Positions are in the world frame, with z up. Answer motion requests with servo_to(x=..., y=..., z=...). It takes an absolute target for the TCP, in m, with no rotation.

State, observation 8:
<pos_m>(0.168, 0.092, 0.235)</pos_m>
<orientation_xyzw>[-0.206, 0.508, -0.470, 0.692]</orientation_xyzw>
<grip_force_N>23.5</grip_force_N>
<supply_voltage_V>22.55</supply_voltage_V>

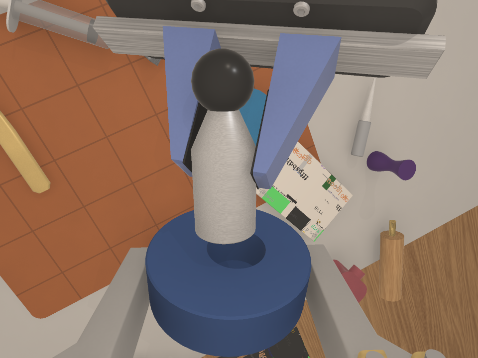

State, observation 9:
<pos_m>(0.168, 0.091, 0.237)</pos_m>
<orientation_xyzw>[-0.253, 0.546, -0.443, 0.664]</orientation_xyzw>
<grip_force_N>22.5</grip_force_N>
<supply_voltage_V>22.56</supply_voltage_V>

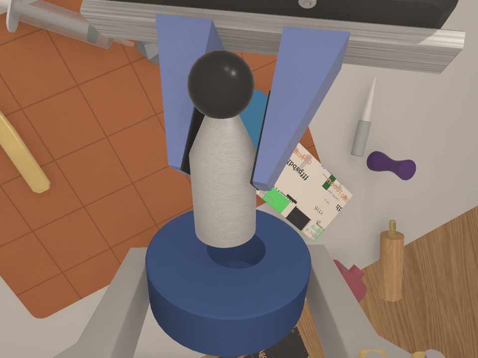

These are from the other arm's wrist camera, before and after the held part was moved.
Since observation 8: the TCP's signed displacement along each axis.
(0.000, -0.001, 0.002)
